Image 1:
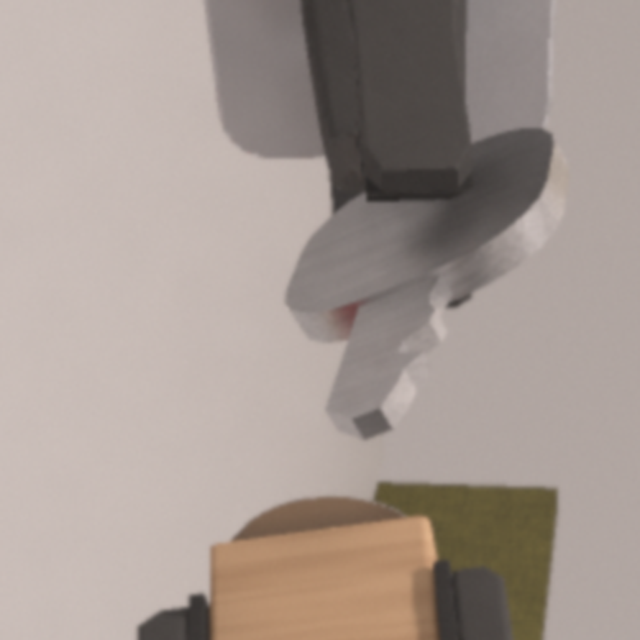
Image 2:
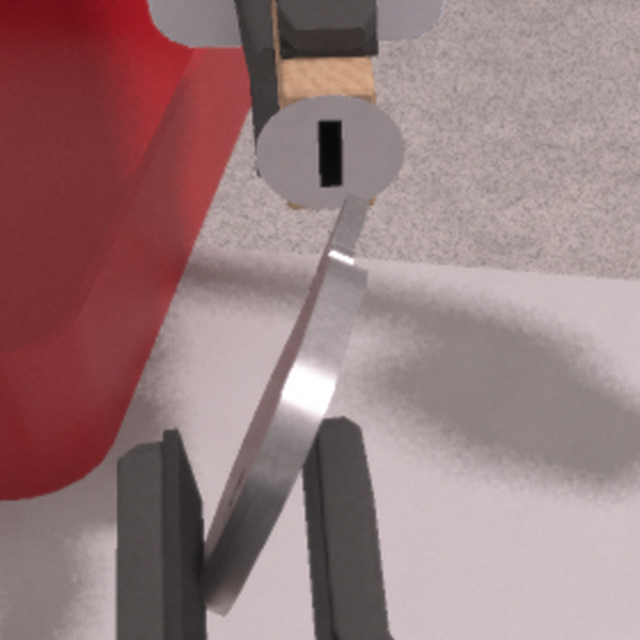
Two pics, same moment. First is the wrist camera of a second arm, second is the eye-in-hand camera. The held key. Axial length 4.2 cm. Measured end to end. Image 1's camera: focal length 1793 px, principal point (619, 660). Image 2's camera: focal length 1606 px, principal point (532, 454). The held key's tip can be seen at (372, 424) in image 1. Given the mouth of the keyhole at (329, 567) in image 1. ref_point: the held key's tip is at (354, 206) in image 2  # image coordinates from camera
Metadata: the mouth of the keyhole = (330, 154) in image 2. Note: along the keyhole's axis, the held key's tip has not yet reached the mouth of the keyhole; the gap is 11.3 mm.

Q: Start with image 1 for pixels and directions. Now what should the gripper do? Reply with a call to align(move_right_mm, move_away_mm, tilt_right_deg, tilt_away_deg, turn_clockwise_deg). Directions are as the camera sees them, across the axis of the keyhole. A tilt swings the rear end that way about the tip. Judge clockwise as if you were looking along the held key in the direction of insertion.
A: align(-3.5, 1.7, -11, -14, -21)
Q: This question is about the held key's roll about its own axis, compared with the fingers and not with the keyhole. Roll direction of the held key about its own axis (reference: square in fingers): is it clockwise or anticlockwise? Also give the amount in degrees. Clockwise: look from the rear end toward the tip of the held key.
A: Clockwise, 29°
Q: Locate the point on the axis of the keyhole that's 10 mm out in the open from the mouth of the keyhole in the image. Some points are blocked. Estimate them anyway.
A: (323, 457)
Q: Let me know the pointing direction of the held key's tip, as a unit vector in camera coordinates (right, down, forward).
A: [-0.04, 0.62, -0.78]
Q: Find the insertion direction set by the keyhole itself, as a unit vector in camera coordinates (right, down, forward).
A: [0.14, 0.79, -0.59]
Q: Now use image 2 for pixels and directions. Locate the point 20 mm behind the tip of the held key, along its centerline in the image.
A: (306, 346)
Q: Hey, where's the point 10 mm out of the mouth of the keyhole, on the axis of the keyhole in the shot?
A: (338, 228)
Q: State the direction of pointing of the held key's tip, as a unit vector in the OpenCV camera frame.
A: [0.10, -0.66, 0.75]
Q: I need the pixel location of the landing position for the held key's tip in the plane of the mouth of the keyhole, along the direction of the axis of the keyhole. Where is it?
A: (344, 121)
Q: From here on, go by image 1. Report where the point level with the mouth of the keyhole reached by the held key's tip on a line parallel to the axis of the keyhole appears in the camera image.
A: (382, 546)
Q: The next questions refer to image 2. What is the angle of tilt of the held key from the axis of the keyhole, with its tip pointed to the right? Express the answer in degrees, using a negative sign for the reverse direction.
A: +14
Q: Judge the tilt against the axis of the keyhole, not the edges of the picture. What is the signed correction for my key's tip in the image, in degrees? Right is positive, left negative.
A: -14°
